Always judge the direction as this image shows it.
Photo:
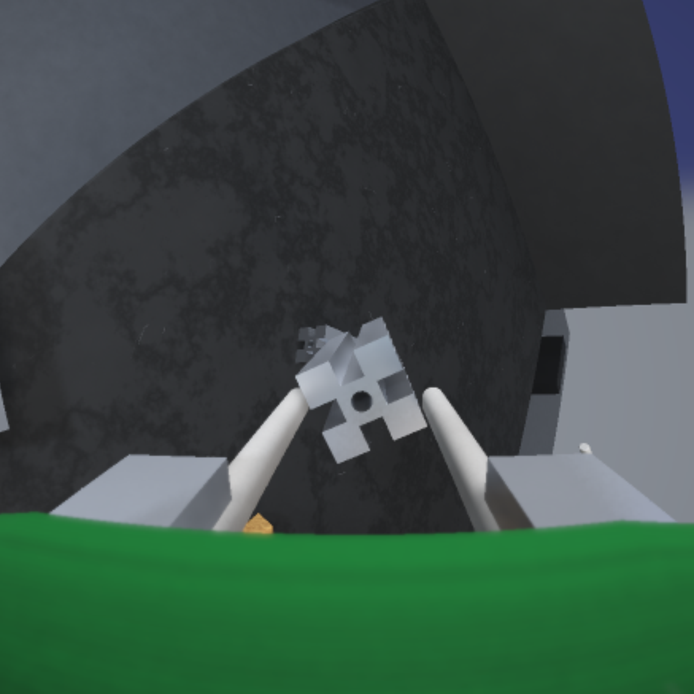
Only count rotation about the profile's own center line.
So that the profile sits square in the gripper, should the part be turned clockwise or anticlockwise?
Clockwise

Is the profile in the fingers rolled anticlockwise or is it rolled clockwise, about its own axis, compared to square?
Anticlockwise
